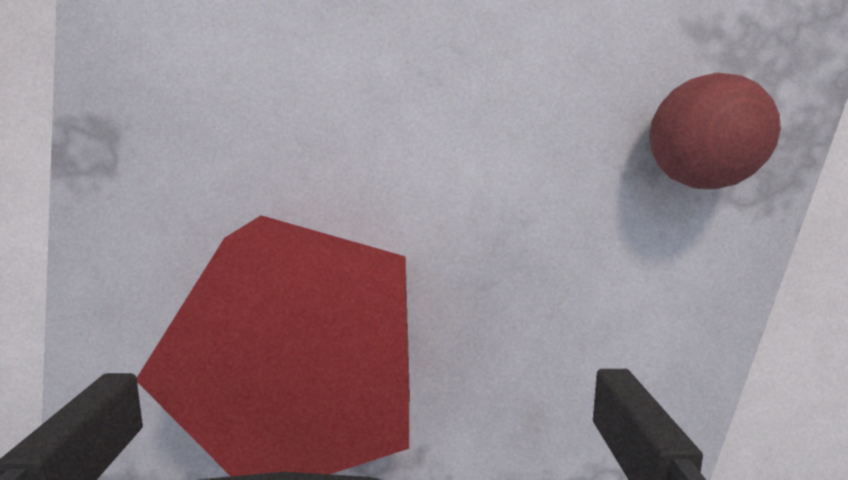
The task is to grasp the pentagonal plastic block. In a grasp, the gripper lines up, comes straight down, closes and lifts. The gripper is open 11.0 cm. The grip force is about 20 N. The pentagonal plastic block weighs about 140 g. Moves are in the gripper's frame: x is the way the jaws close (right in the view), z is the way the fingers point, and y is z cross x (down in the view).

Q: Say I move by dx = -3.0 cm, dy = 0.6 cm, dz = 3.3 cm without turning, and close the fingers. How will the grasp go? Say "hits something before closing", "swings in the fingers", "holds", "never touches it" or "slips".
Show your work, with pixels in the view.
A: Open fingertips: (97, 363) and (458, 360)
Their height above the table: 2.4 cm
Way in: clear.
The fingers overlap it by 1.0 cm from their tips.
Width at the pads: 7.7 cm
Once gripped, the pads press on it head-on.
Weight: about 140 g
Center of mass: (298, 349), 0.5 cm horizontally from the middle of where it's gripped
The pads can hold that.
Answer: holds

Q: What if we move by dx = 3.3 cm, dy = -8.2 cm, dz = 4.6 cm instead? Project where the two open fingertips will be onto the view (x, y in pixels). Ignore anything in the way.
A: (300, 63) and (670, 66)

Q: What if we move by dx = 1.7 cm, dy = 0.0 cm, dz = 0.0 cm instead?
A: (210, 400) and (660, 395)
